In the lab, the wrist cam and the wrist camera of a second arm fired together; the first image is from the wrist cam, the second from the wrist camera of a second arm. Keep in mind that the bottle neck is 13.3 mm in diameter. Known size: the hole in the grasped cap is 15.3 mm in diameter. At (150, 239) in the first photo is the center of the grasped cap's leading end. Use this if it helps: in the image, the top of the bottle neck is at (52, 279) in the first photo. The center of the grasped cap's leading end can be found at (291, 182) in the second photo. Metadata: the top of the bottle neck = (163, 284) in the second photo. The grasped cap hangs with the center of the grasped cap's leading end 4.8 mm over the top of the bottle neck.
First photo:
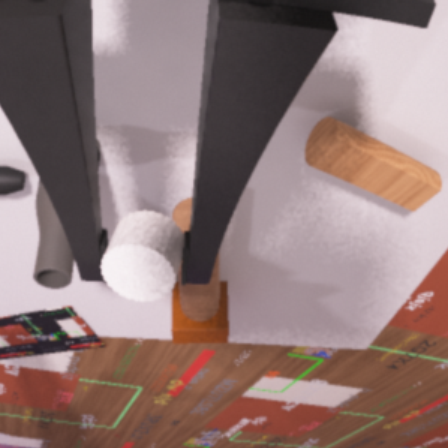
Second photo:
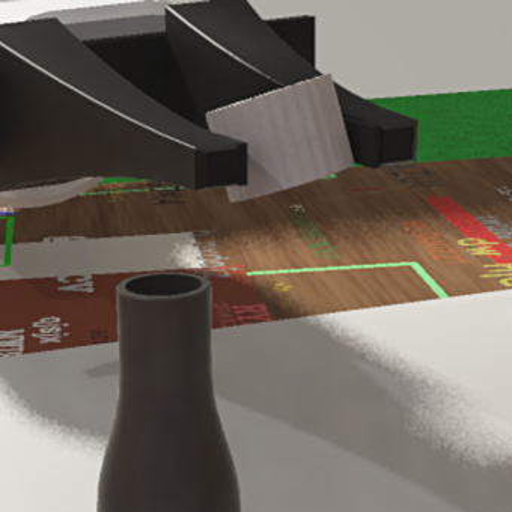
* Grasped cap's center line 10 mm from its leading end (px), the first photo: (142, 262)
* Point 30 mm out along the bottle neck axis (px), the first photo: (41, 361)
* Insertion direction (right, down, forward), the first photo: [-0.01, -0.91, 0.42]
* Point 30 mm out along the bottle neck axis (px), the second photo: (159, 67)
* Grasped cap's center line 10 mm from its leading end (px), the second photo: (275, 123)
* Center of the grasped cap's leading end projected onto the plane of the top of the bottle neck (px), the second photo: (290, 211)
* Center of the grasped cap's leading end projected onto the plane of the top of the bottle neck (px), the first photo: (150, 226)
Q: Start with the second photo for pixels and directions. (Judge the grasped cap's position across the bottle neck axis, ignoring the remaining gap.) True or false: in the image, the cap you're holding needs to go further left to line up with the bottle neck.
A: True
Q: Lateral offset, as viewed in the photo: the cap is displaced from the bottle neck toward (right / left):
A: Right
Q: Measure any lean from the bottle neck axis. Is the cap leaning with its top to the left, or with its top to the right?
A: Top to the left
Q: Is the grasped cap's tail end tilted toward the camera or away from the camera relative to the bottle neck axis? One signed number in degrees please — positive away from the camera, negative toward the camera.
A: 9
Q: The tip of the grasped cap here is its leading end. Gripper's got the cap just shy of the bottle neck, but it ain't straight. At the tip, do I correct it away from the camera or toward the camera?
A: Away
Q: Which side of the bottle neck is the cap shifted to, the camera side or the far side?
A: The far side, 40.0 mm.
